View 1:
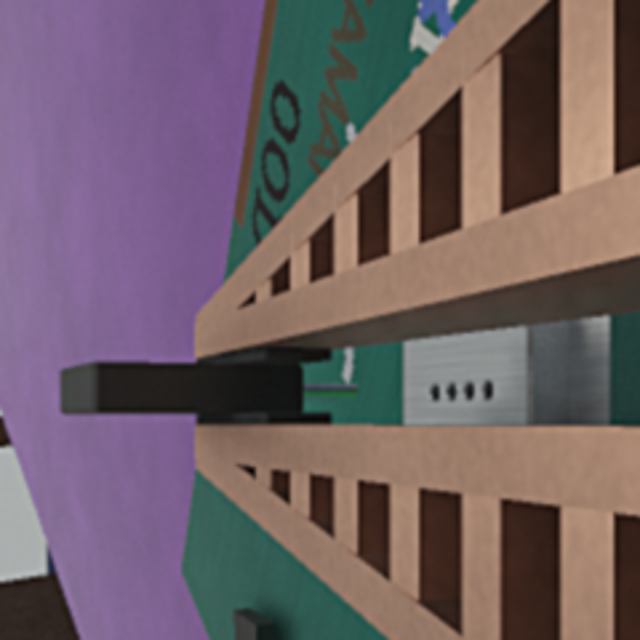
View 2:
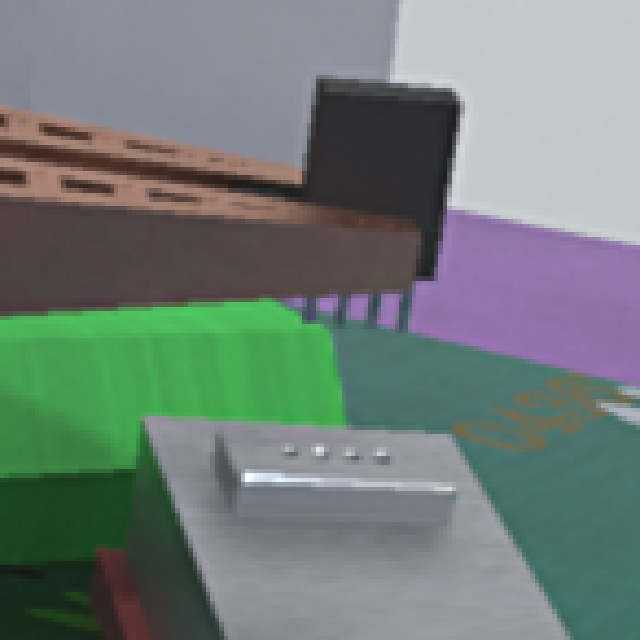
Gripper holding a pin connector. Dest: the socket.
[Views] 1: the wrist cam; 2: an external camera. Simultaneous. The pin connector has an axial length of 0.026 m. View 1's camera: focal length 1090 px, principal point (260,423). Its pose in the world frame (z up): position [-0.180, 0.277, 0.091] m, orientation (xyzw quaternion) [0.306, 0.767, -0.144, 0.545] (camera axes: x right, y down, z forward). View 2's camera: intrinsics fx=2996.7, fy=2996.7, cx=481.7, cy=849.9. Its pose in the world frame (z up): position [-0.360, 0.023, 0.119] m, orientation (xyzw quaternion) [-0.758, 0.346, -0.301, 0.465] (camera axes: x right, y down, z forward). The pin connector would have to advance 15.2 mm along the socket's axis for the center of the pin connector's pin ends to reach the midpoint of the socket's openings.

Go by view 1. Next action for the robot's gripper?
It's lined up and straight, so push it straight in.
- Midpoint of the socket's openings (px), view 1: (459,391)
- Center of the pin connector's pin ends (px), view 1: (331,392)
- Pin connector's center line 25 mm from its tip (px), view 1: (90,389)
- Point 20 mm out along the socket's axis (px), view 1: (287,389)
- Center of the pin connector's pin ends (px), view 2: (355,326)
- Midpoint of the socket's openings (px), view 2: (336,455)
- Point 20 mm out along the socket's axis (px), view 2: (362,284)
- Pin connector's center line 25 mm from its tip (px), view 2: (388,101)
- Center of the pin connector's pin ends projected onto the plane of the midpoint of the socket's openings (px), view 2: (335,454)
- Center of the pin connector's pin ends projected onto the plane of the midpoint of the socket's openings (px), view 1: (459,393)

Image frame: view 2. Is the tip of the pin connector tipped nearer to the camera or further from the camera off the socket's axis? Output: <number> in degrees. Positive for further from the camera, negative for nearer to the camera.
0
